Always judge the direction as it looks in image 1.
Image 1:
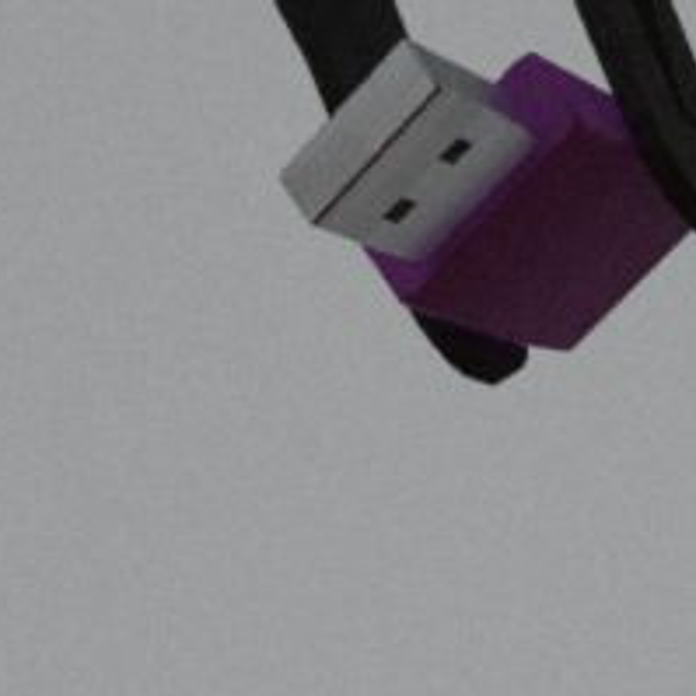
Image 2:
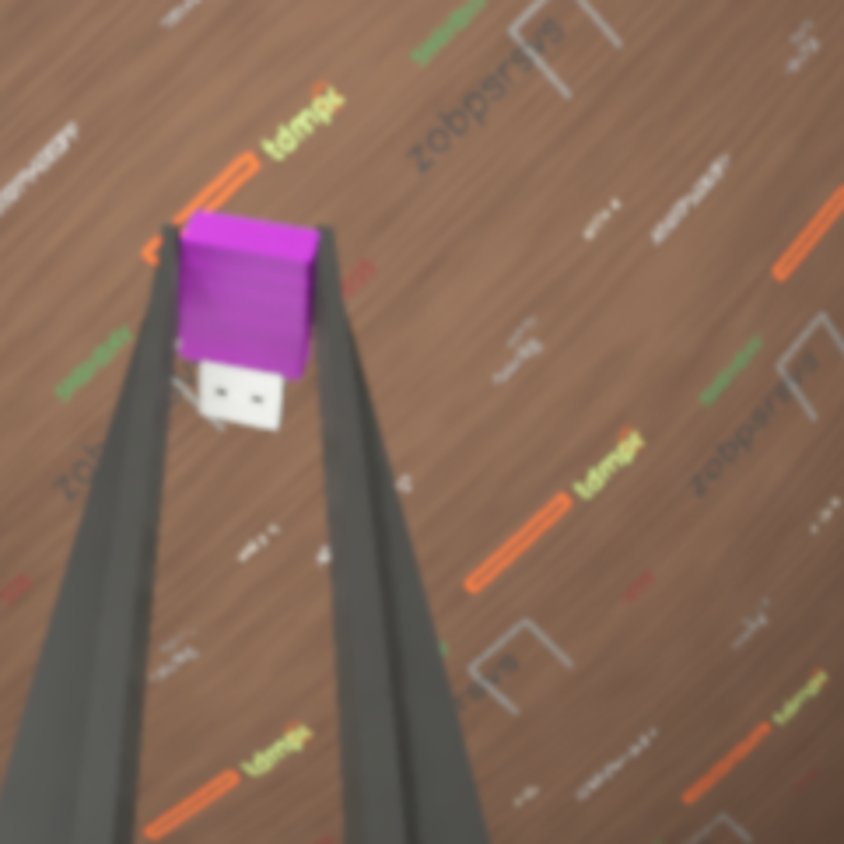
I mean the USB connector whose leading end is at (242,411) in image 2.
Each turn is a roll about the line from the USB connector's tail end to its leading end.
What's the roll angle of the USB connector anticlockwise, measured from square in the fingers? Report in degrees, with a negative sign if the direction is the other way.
13

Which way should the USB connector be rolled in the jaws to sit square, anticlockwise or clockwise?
clockwise

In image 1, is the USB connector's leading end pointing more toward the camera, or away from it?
toward
